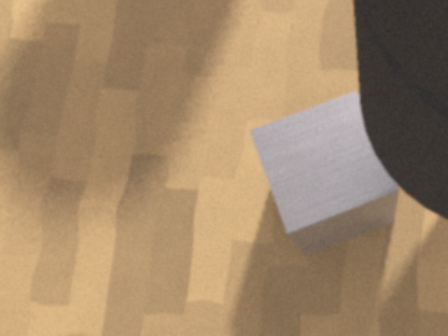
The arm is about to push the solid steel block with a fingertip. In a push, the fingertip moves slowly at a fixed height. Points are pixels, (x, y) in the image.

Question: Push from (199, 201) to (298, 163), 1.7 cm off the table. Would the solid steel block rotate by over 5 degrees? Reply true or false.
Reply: true
